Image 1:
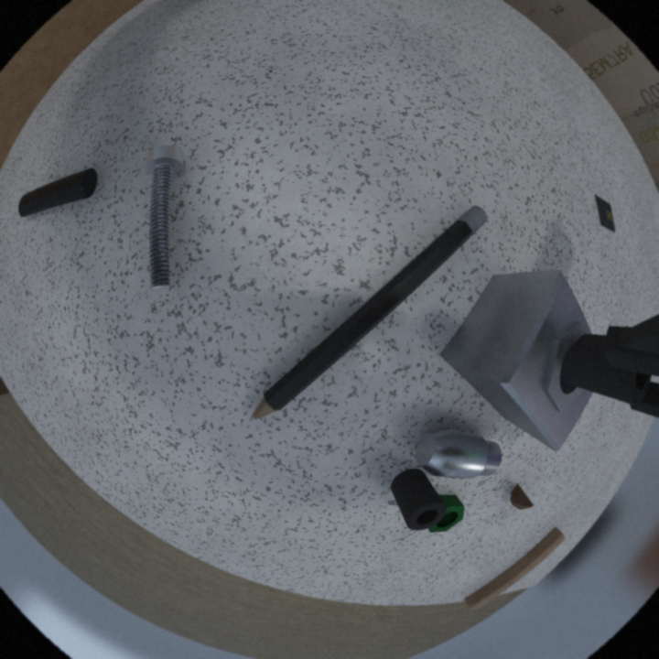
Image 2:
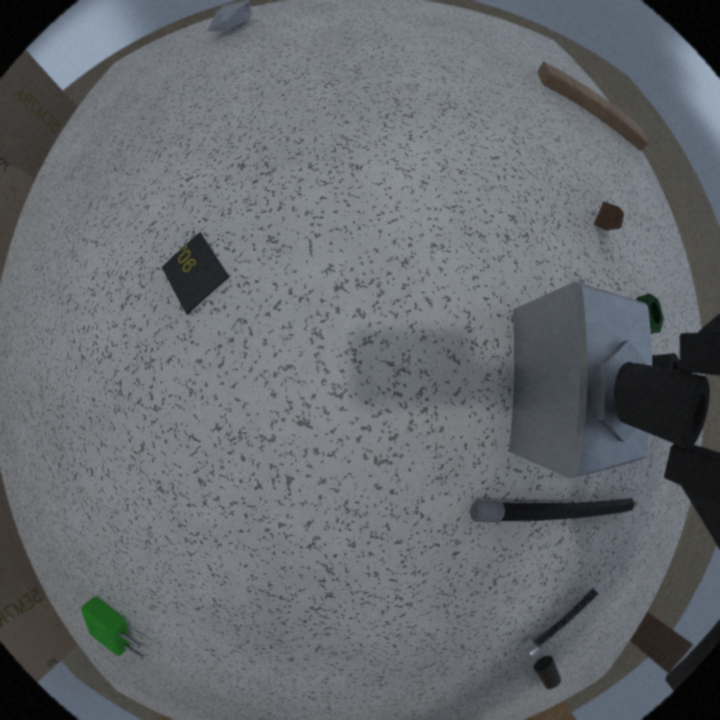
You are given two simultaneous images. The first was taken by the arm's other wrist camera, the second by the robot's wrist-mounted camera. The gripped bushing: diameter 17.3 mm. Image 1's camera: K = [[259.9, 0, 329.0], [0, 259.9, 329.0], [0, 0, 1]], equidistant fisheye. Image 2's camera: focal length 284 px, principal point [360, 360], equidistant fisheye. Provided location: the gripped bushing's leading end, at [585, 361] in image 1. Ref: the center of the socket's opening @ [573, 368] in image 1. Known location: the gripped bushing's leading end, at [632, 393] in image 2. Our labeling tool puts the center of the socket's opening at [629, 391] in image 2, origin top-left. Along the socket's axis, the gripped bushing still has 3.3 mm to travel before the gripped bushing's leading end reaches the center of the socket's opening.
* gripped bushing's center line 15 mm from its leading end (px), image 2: [673, 405]
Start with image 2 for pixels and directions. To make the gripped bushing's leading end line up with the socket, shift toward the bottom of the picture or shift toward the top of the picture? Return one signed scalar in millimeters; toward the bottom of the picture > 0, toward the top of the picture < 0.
-0.6
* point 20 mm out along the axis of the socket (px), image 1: [622, 383]
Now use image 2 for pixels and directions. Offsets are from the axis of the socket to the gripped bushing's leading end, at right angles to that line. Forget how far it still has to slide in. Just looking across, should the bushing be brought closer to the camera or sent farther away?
farther away
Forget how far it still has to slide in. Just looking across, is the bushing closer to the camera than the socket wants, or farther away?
closer
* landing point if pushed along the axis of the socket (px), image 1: [577, 359]
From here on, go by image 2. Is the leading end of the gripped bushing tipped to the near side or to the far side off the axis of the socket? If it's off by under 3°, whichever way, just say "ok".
ok
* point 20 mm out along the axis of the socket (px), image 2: [683, 392]
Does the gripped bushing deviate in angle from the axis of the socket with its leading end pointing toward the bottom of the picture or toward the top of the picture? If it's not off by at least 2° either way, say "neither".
up
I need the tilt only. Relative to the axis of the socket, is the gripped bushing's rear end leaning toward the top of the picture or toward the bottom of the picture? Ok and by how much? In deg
10° down
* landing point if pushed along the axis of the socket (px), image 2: [623, 393]
